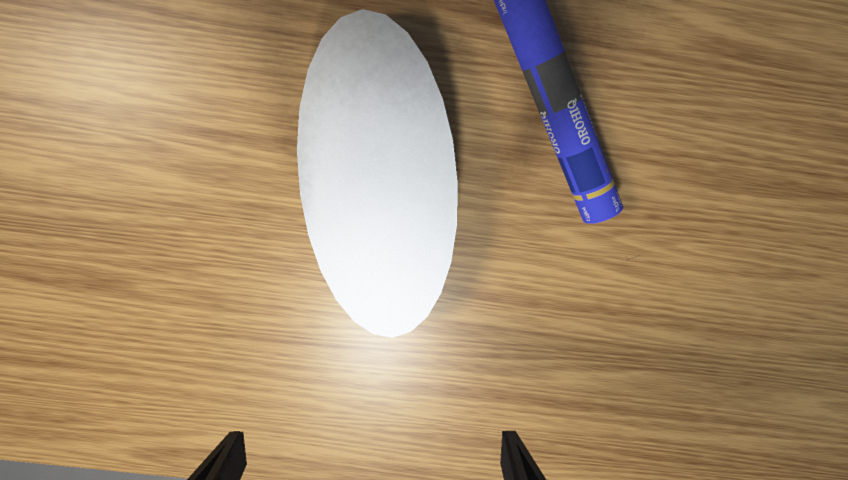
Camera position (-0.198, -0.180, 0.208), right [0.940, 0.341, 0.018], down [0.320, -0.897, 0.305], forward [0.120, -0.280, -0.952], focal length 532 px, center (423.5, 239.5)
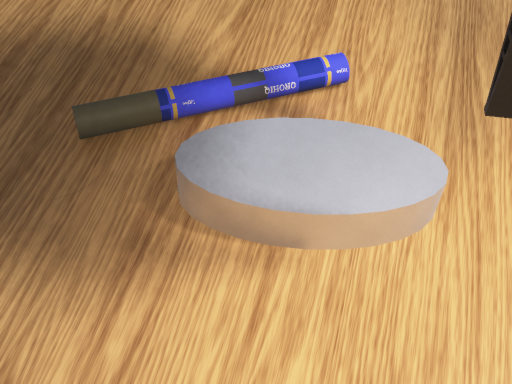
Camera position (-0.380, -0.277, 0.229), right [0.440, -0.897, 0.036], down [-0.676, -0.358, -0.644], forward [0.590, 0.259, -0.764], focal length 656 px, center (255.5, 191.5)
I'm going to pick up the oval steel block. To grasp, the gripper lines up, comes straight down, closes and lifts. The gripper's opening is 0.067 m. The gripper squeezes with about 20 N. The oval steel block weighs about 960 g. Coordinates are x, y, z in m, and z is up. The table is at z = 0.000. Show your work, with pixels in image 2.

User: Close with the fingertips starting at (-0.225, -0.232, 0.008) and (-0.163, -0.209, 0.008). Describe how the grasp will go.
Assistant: Open fingertips: (303, 243) and (311, 130)
Their height above the table: 0.008 m
Way in: clear.
The fingers overlap it by 0.016 m from their tips.
Width at the pads: 0.054 m
Once gripped, the pads press on it head-on.
Weight: about 960 g
Center of mass: (308, 181), 0.002 m horizontally from the middle of where it's gripped
The pads can hold that.
Answer: It's held firmly, and lifts cleanly.
